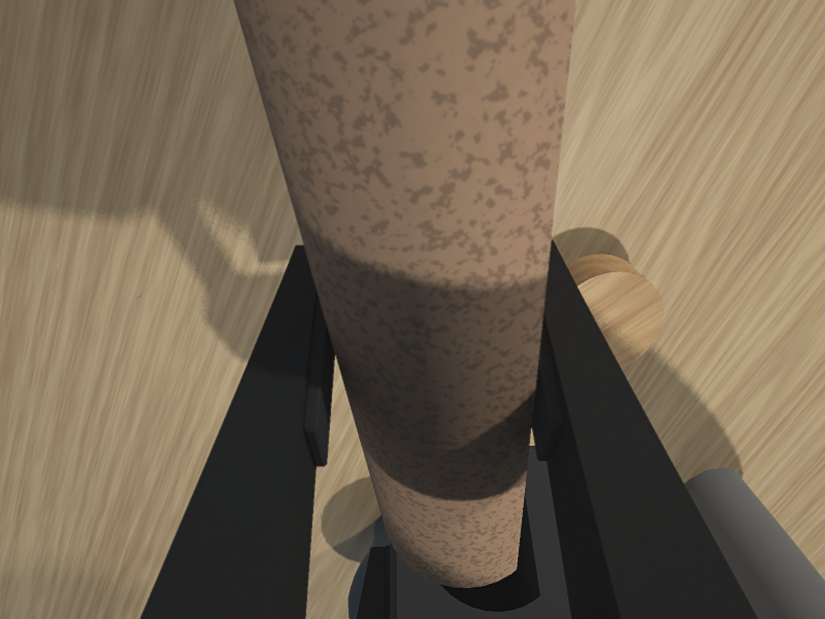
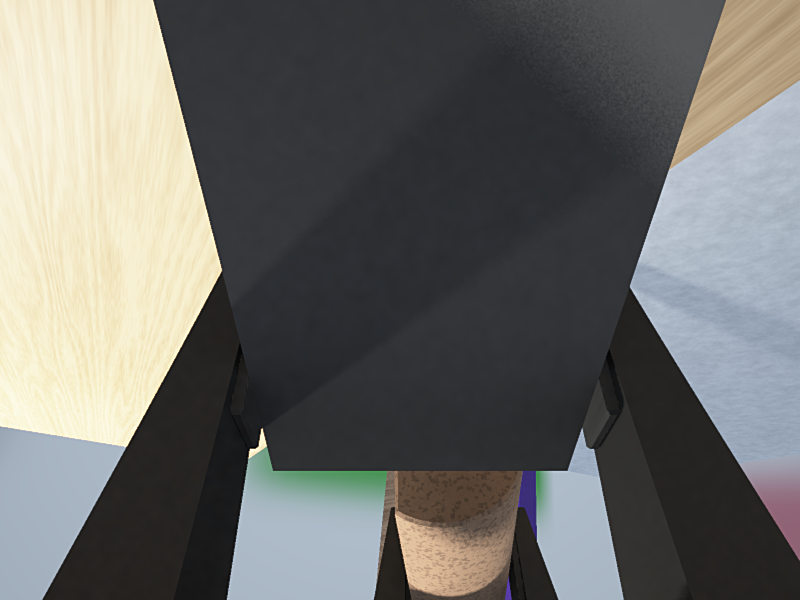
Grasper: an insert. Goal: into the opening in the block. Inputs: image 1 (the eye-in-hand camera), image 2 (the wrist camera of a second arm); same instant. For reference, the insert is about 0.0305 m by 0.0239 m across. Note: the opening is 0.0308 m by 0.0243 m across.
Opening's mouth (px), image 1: (491,535)
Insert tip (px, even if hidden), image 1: (462,505)
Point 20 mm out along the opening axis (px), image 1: (501,499)
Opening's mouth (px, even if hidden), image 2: (398,360)
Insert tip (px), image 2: (440,445)
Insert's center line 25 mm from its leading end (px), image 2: (444,506)
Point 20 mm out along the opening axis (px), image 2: (398,434)
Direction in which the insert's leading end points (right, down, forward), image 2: [-0.08, -0.71, -0.70]
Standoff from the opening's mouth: 21 mm
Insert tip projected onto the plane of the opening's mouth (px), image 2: (446,366)
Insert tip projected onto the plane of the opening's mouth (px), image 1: (456,543)
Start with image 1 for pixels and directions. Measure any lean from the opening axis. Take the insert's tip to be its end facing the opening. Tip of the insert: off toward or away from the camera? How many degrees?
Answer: Toward, 2.4°
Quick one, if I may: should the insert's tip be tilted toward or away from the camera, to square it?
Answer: Away
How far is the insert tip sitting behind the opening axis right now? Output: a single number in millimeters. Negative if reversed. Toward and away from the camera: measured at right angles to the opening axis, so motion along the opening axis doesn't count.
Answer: -4
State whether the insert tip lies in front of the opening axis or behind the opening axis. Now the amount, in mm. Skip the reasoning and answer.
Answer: 4 mm in front
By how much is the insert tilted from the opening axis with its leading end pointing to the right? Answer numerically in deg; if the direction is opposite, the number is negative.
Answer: 5.7
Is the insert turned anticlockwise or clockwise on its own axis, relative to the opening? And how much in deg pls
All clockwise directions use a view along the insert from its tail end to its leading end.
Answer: 0.7° clockwise
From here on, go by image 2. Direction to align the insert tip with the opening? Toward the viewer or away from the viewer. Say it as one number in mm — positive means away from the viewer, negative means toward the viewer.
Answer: 1
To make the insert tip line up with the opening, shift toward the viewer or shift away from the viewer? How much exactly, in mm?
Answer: 1 mm away
